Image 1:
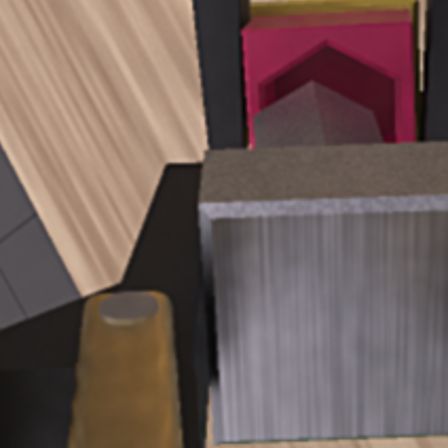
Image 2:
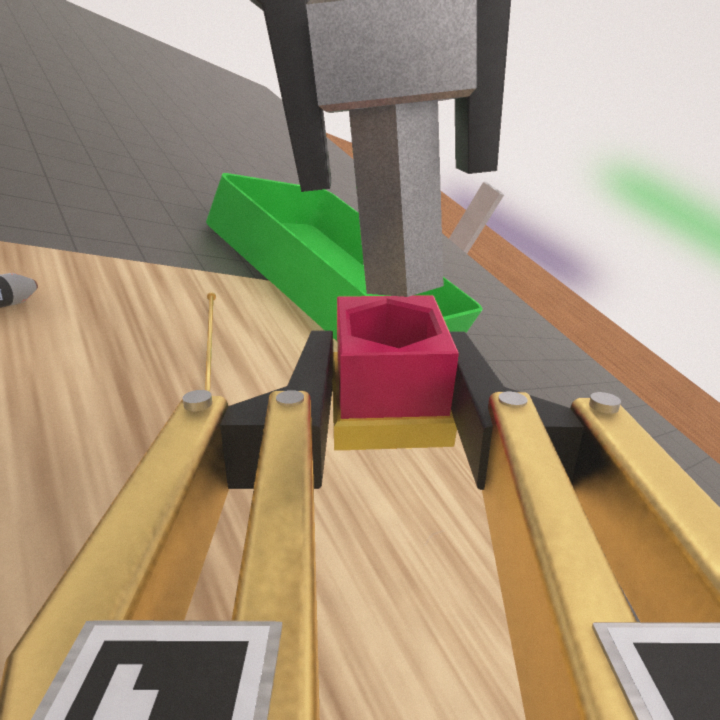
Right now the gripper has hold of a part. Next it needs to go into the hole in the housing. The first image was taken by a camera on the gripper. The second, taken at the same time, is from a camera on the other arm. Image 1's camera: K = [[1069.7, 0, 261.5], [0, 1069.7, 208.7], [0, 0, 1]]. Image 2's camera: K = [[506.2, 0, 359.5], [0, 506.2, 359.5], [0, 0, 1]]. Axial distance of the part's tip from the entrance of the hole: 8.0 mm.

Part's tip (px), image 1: (313,146)
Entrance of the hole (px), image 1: (330,120)
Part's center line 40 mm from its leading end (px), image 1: (337,286)
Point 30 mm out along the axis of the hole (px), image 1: (320,176)
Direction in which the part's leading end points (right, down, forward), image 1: [-0.01, -0.40, 0.92]
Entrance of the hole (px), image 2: (392,321)
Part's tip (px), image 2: (402,283)
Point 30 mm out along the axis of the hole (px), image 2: (400,176)
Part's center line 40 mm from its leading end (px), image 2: (388,63)
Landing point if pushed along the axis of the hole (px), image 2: (400,317)
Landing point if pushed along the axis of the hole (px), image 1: (316,132)
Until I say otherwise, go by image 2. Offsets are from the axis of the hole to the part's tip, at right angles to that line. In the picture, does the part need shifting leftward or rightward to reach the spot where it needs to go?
It needs shifting leftward.
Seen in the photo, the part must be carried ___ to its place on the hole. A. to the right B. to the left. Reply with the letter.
B
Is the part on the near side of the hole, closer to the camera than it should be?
No
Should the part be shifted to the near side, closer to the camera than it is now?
Yes
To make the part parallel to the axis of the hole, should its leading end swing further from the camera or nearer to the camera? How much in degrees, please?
Further, 6°
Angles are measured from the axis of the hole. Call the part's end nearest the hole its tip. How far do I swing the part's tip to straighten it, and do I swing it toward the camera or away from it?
6°, away from the camera
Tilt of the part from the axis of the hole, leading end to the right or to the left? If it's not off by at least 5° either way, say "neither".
Right
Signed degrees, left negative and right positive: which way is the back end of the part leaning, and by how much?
-7°
